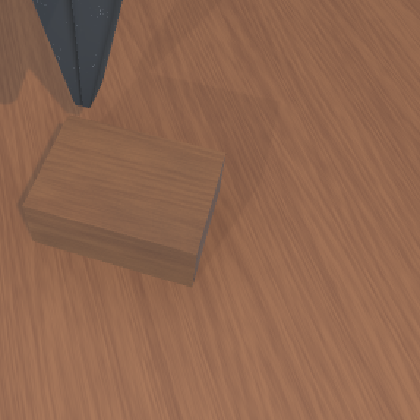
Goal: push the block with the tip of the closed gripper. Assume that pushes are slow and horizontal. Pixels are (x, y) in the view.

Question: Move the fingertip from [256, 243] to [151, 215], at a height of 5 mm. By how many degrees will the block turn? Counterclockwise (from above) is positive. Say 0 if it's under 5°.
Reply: 0
